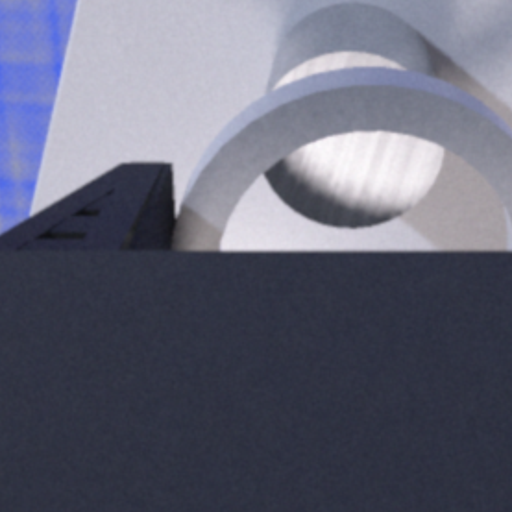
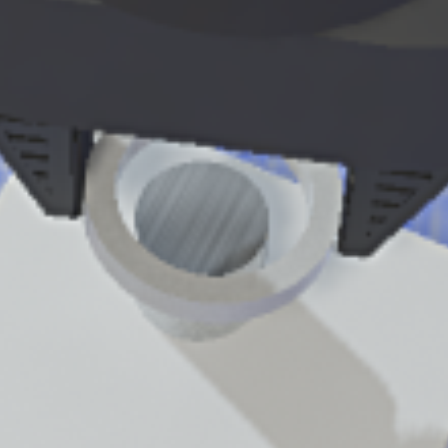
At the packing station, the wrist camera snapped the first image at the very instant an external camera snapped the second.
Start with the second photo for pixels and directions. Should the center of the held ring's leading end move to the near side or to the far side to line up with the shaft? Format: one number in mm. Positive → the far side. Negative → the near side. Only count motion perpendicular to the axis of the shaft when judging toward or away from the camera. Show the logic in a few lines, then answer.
The second photo: leading end at [211, 211], shaft at [202, 219]
The first photo: leading end at [365, 247], shaft at [350, 142]
Let g be the gap along the axis, d the offset away from the second photo's camera, and s the offset to the right in the second photo
s ≈ 1.2 mm
In the second photo it looks 1.3 mm out along the axis: 0.47 g + 0.88 d = 1.3
In the first photo it looks 10.6 mm out along the axis: 0.35 g - 0.93 d - 0.11 s = 10.6
Solving: g = 14.3 mm, d = -6.2 mm
So: 6.2
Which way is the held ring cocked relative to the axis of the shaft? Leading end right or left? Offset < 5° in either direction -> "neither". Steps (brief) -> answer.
Leading end at [211, 211]
10 mm back along its center line: [217, 178]
If it were straight, that would be at [213, 178]
The difference has a component of 4.3 px right
At about 6.84 px/mm, that's 4.3 / 6.84 = 0.6 mm
Its back end leans asin(0.6 / 10) = 3° that way, so its leading end points left
So: neither
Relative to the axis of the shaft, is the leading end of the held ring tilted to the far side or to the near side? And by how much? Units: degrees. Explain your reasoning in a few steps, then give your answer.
If it were straight, the held ring would be seen about 29° from end-on
It's seen about 30° from end-on
Its back end leans 30 - 29 = 1° to the far side, so its leading end points to the near side
So: near side, 1°
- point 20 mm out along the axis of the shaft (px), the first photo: [347, 215]
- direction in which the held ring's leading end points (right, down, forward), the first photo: [-0.06, -0.35, 0.93]
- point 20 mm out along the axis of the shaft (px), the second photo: [206, 156]
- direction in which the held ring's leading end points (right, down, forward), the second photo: [-0.24, 0.49, 0.84]
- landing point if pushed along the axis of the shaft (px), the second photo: [207, 254]
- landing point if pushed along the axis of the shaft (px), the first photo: [365, 193]
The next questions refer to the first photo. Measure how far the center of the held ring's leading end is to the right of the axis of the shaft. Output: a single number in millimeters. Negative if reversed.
1.8
